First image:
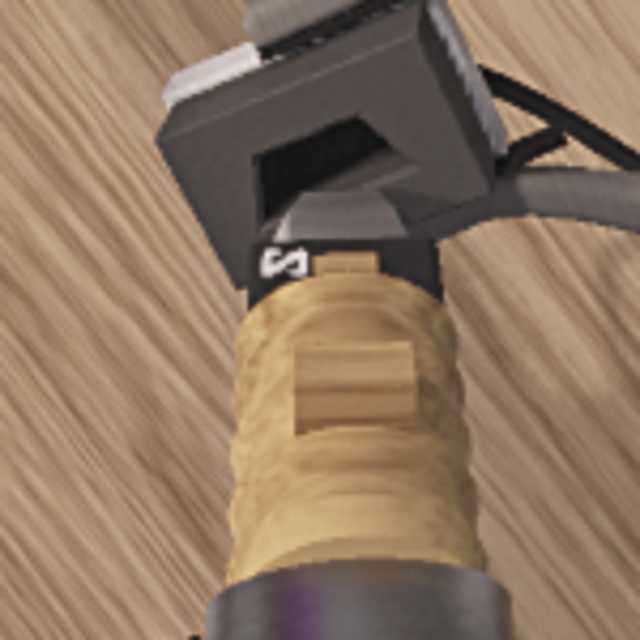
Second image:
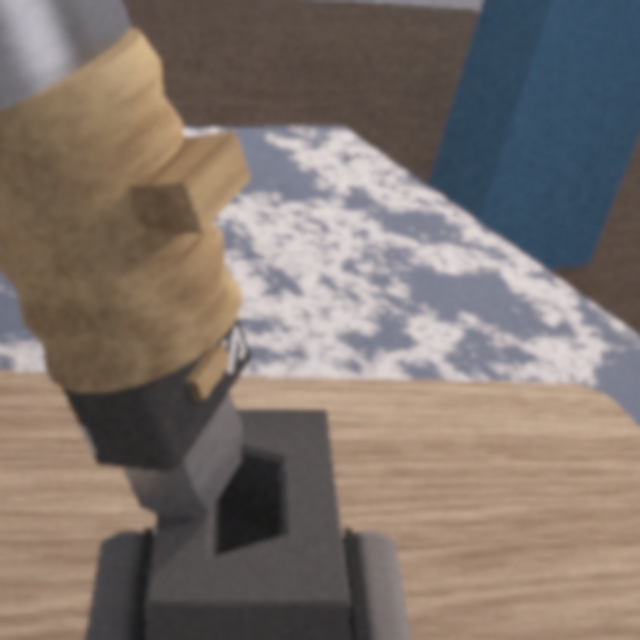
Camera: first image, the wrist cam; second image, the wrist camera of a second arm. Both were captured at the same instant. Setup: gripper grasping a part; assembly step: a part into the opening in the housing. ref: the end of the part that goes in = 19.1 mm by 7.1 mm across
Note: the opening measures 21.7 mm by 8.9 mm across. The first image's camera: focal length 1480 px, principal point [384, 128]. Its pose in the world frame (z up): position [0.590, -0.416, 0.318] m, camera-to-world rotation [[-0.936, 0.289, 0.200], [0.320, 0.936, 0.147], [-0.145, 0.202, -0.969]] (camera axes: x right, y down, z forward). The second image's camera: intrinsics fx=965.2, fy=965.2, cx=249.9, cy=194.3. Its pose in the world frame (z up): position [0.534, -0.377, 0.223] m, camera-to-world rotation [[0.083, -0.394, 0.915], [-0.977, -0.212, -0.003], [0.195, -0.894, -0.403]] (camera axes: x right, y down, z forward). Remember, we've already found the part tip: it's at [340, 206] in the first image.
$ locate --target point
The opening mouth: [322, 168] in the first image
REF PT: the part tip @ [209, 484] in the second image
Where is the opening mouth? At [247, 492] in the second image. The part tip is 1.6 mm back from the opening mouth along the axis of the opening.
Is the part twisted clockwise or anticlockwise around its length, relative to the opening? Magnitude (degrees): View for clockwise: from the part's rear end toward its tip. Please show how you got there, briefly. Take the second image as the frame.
Across its tip, its midline runs from [193, 482] to [225, 485]
Matched to the opening, that would run from [191, 488] to [227, 479]
So it's rolled about 26° clockwise
Answer: 26 deg clockwise

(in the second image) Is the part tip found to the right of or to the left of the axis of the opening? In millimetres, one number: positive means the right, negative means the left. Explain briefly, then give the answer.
Tip at [209, 484], opening at [247, 492]
Gap along the axis ≈ 1.6 mm
Pushed straight in, it lands at [209, 493]
Its miss has a component of 38.4 px to the left
Scale that way ≈ 7.45 px/mm
Offset = 38.4 / 7.45 = 5.2 mm
Answer: -5.2

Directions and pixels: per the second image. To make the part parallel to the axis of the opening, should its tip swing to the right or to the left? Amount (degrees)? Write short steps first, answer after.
Tip at [209, 484]
50 mm back along its center line: [71, 150]
If it were straight, that would be at [201, 131]
The difference has a component of 131.5 px to the left
At about 8.86 px/mm, that's 131.5 / 8.86 = 14.8 mm
Its rear end leans asin(14.8 / 50) = 17° that way, so its tip points to the right
Answer: 17 deg left

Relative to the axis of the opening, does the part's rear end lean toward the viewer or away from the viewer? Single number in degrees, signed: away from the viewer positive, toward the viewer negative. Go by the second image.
+1
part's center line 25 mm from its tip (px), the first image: [347, 347]
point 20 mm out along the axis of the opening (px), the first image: [304, 237]
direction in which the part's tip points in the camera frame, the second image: [0.30, 0.87, 0.38]
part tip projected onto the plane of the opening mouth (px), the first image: [341, 200]

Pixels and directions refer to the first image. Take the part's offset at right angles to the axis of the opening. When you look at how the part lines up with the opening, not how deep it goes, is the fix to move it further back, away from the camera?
No
